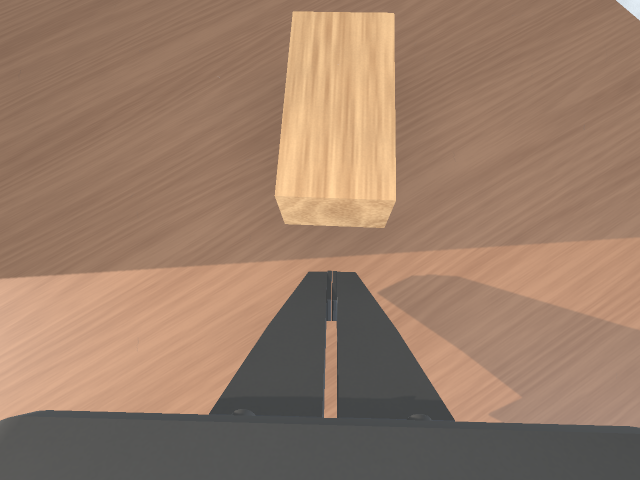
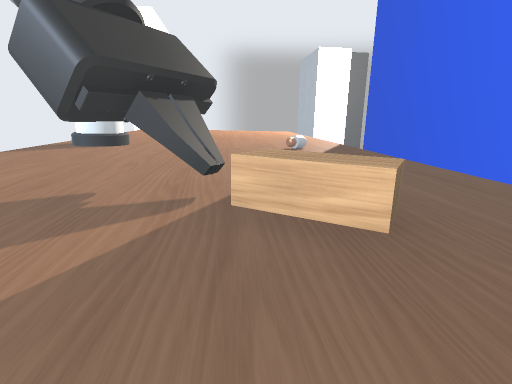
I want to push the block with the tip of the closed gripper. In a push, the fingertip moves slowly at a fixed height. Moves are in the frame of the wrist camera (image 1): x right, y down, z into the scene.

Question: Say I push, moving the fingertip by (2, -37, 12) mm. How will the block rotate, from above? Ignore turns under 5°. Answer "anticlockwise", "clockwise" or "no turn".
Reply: no turn

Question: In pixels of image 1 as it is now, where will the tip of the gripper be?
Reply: (335, 187)
